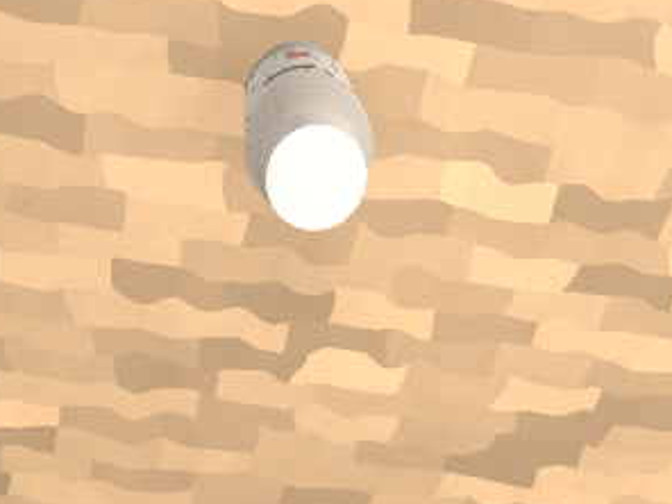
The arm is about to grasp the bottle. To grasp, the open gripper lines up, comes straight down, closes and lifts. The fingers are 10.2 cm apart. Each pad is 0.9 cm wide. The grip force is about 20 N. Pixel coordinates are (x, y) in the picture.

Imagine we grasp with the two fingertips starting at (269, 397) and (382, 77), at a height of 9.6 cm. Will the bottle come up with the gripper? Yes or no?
No
